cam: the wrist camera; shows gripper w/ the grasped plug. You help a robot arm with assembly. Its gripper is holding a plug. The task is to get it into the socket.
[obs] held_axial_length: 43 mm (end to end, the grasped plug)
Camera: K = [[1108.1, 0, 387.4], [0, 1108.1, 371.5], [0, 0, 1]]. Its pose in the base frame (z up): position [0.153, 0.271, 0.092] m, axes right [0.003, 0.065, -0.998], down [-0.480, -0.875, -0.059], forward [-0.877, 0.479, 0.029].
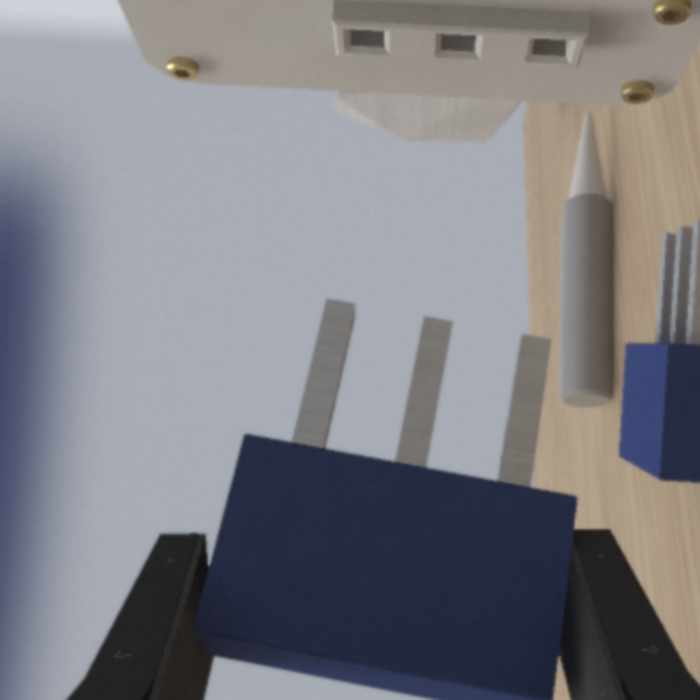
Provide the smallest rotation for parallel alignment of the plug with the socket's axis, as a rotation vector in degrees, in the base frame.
[7, -2, -12]

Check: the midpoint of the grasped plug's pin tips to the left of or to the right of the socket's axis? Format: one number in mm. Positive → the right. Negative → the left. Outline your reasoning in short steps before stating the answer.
Leading end at [437, 325], socket at [458, 46]
Gap along the axis ≈ 38.0 mm
Pushed straight in, it lands at [453, 44]
Its miss has a component of 5.5 px to the left
Scale that way ≈ 7.68 px/mm
Offset = 5.5 / 7.68 = 0.7 mm
Answer: -0.7

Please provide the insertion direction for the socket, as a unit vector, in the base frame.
[0.26, 0.96, 0.00]

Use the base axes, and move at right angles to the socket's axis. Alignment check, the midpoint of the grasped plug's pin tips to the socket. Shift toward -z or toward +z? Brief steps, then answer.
Move to the right ≈ 0.7 mm, along [0.02, 0.00, -1.00]
Move further from the camera ≈ 0.6 mm, along [-0.96, 0.26, -0.02]
z: 0.7 × -1.0 + 0.6 × -0.02 = -0.7 mm
Answer: -z

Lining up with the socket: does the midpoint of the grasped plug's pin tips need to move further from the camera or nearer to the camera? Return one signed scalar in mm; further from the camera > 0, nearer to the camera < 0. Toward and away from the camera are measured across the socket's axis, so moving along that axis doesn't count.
0.6

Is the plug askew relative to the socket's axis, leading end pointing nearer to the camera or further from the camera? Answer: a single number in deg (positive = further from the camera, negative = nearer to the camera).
12

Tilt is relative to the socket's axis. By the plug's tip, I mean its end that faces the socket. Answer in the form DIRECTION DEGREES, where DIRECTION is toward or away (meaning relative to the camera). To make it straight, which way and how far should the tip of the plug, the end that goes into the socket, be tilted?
toward 12

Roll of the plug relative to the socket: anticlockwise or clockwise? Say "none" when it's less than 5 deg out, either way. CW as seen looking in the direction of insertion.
none
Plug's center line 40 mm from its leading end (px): [375, 651]
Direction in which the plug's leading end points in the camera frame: [0.19, -0.89, 0.42]
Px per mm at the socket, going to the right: 7.7
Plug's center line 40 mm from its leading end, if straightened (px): [418, 663]
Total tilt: 14 deg
